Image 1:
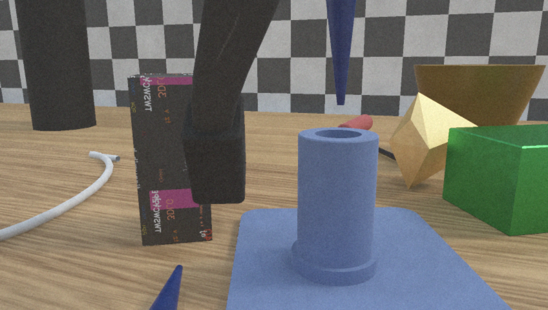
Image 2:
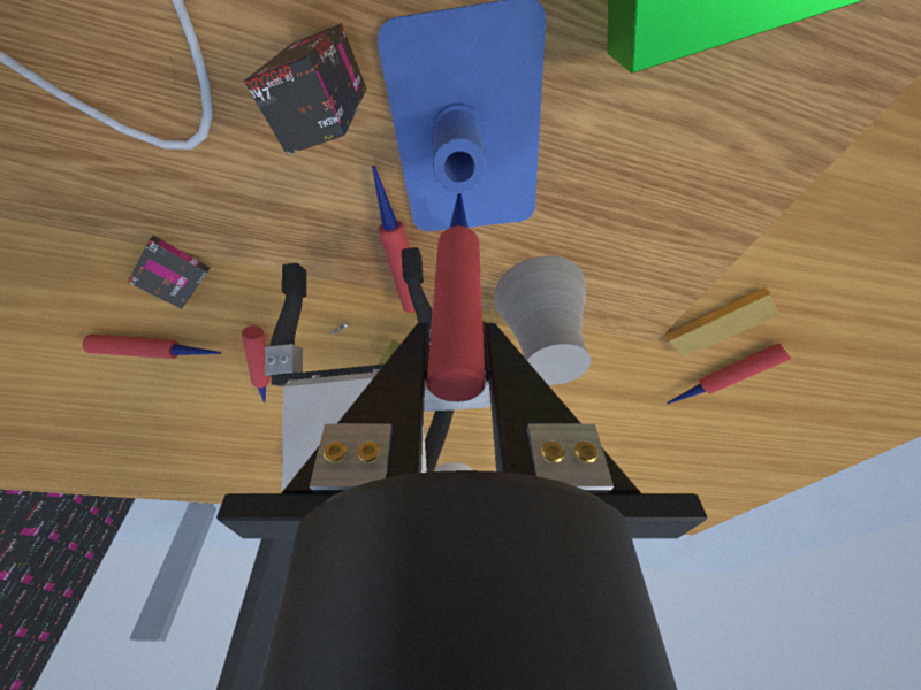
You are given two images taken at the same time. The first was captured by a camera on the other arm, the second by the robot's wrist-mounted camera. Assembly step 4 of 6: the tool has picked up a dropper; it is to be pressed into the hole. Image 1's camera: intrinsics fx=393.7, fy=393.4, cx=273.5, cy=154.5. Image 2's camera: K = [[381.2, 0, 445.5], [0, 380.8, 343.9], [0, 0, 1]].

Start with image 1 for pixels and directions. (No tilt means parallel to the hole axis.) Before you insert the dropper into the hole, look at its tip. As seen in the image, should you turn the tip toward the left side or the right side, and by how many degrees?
The left side, 1.7 degrees

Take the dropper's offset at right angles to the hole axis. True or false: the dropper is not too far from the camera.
True
